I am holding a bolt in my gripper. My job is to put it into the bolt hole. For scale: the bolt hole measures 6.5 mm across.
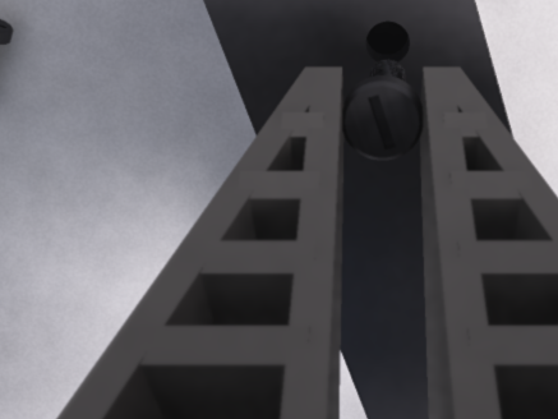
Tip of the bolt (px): (387, 76)
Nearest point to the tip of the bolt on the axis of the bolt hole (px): (389, 56)
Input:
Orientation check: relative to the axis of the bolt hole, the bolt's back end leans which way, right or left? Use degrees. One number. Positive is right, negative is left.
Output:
-2.9
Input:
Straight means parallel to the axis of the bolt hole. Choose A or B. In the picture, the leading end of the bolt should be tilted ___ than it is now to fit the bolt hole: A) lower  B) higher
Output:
B
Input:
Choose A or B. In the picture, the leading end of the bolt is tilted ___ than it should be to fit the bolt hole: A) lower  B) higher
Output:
A
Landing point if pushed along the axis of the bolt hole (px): (386, 61)
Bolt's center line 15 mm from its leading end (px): (384, 105)
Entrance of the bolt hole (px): (387, 43)
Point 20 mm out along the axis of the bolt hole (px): (391, 79)
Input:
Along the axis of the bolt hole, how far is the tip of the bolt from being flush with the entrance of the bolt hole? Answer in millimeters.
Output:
Hard to tell when looking along the axis: probably 4 to 18 mm. A look from the side would help.
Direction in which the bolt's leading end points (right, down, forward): [0.05, -0.33, 0.94]
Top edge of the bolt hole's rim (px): (388, 21)
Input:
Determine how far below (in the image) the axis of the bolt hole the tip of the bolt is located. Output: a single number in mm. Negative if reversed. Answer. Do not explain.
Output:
2.8
